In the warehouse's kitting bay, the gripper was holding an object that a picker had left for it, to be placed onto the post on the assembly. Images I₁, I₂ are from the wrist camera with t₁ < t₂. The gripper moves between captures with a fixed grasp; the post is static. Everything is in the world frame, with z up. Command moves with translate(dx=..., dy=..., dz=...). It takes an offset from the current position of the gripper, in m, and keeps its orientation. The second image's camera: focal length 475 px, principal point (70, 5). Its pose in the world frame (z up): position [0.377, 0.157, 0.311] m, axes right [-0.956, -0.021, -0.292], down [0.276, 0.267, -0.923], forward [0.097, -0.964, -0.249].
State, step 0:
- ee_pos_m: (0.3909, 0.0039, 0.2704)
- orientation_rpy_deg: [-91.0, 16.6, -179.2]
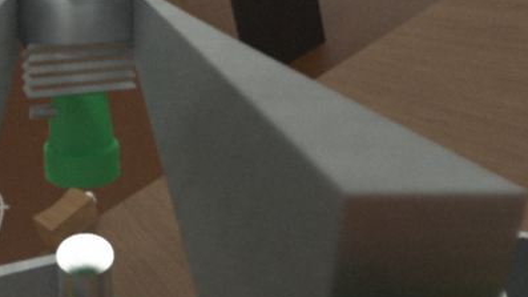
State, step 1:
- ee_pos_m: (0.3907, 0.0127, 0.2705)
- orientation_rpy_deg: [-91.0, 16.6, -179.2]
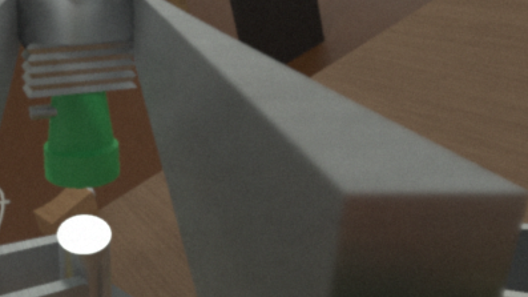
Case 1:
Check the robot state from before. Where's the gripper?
(0.3907, 0.0127, 0.2705)

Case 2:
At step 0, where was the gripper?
(0.3909, 0.0039, 0.2704)
